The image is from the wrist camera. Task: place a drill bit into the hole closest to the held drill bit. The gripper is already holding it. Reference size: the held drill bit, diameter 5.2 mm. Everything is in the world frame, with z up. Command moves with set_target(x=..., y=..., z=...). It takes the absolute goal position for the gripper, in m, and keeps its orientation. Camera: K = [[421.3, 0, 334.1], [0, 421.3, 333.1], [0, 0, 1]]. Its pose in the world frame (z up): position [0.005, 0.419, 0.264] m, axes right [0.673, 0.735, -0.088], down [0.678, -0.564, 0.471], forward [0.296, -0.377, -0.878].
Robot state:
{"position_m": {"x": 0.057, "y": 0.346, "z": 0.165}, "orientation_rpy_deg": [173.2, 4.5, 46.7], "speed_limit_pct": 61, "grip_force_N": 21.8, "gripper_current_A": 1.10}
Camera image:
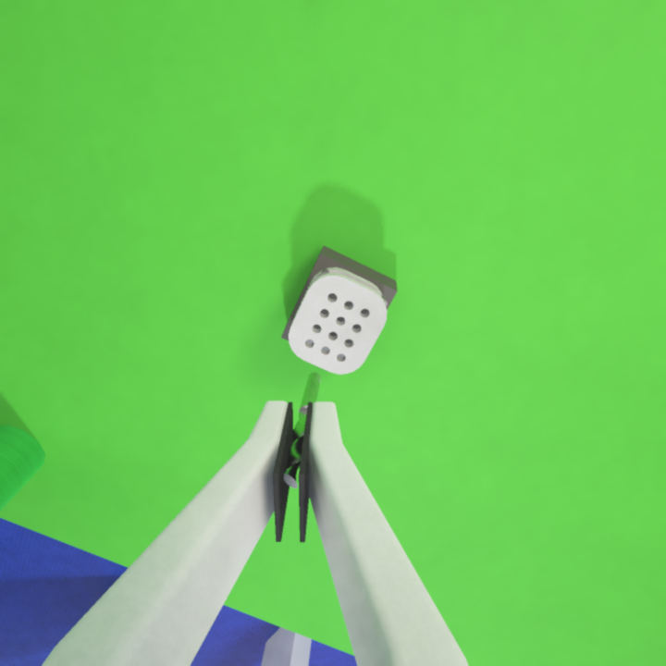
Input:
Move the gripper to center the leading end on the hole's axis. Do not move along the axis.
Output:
set_target(x=0.057, y=0.346, z=0.165)
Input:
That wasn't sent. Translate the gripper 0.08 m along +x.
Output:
set_target(x=0.137, y=0.346, z=0.165)
